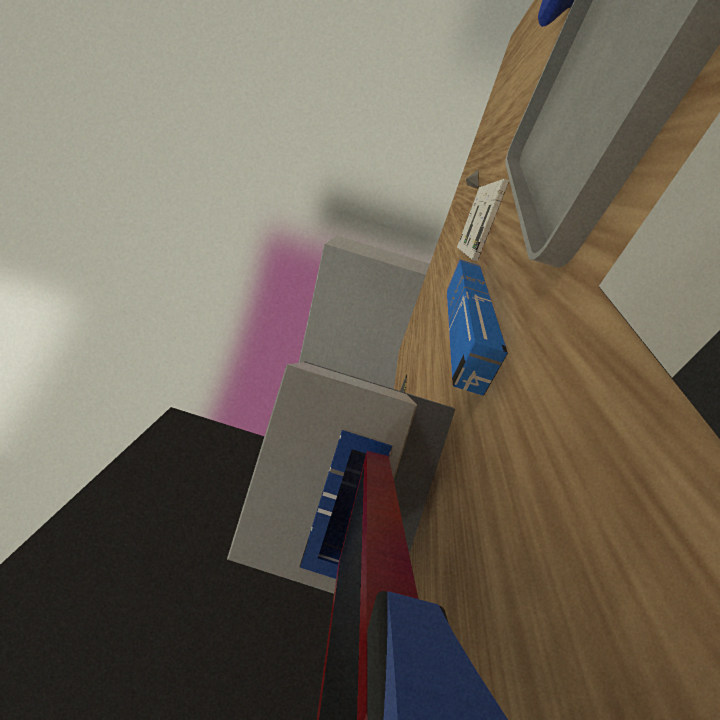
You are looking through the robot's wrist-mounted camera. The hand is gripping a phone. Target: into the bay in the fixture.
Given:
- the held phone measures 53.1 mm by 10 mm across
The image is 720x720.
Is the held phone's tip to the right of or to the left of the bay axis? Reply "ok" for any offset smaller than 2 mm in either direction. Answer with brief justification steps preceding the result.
Leading end at (363, 509), bay at (345, 507)
Gap along the axis ≈ 6.1 mm
Pushed straight in, it lands at (363, 504)
Its miss has a component of 17.5 px right
Scale that way ≈ 2.15 px/mm
Offset = 17.5 / 2.15 = 8.1 mm
So: right

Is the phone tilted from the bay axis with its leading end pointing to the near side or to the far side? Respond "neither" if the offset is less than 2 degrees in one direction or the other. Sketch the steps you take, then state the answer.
If it were straight, the phone would be seen about 23° from end-on
It's seen about 23° from end-on
Its tail end leans 23 - 23 = 0°
So: neither

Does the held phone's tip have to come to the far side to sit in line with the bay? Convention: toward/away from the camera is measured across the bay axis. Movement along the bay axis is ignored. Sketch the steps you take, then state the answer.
Leading end at (363, 509), bay at (345, 507)
Gap along the axis ≈ 6.1 mm
Pushed straight in, it lands at (363, 504)
Its miss has a component of 4.8 px to the near side
Scale that way ≈ 2.13 px/mm
Offset = 4.8 / 2.13 = 2.3 mm
So: yes

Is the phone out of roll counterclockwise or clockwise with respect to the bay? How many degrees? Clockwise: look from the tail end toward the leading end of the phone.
3 degrees counterclockwise

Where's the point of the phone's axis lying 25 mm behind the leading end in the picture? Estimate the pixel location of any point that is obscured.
(362, 537)

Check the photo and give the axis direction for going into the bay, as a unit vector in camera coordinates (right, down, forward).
[0.02, -0.02, 1.00]

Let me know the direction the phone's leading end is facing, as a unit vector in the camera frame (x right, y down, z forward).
[0.02, -0.02, 1.00]

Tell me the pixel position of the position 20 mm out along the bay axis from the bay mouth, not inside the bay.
(342, 527)

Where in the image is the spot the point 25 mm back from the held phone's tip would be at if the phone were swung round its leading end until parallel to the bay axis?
(362, 537)
